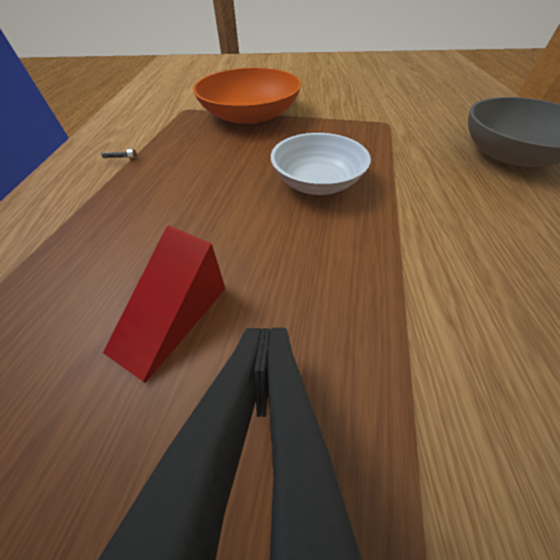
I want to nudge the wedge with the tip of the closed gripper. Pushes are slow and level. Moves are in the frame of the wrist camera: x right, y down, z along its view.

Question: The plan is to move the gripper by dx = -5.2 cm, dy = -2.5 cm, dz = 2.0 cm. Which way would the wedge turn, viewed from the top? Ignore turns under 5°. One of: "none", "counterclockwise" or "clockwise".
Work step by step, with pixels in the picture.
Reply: The push goes from (266, 346) to (182, 297).
In the picture, it goes mostly left.
The center of mass is at (174, 293).
The push's line passes through the center of mass.
Pushing left, through the center of mass, slides it with almost no turn.
Answer: none
